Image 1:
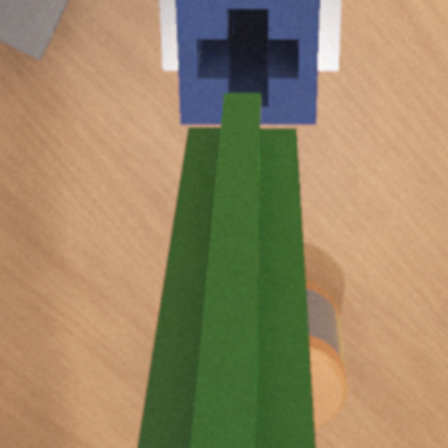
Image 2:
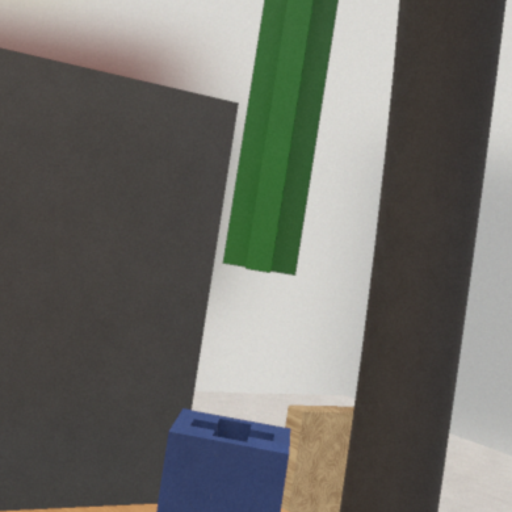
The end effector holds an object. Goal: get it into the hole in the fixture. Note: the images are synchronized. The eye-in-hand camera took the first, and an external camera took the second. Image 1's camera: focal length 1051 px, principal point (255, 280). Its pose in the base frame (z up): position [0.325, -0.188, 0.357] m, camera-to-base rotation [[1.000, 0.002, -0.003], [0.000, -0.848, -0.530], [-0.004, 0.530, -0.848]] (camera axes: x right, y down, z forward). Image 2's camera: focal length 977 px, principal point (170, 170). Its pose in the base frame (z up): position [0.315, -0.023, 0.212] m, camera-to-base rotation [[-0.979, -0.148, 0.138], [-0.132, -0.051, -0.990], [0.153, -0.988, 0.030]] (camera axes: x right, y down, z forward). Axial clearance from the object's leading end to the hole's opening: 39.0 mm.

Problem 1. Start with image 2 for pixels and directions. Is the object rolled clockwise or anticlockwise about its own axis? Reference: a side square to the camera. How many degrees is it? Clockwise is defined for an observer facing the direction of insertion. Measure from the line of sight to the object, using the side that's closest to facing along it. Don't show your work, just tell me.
2 degrees clockwise
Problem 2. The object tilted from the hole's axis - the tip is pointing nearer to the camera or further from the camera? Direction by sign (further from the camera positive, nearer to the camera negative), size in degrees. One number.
0
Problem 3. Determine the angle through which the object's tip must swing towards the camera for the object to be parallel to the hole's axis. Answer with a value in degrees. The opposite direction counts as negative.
0
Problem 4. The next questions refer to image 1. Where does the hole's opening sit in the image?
(248, 59)
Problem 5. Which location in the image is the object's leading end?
(242, 144)
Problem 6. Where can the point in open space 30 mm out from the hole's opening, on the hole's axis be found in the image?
(246, 120)
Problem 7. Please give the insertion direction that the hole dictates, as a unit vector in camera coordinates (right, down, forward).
[0.00, -0.53, 0.85]
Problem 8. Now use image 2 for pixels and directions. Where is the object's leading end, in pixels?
(259, 269)
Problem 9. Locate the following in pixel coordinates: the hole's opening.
(232, 429)
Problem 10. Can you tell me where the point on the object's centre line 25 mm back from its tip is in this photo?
(275, 166)
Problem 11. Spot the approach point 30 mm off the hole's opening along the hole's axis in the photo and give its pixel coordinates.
(251, 305)
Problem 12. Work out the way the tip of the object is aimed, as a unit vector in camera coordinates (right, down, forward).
[-0.16, 0.99, -0.02]
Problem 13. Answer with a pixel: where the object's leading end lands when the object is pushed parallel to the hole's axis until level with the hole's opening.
(234, 430)
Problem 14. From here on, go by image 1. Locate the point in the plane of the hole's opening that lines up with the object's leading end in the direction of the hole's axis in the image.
(245, 60)
